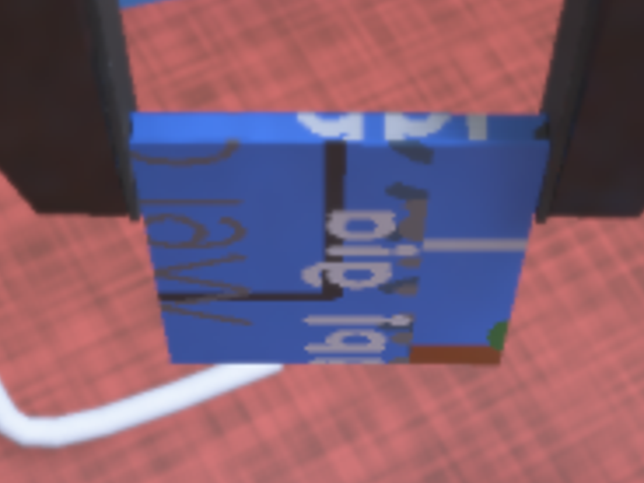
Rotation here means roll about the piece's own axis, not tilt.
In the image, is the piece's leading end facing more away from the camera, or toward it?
away
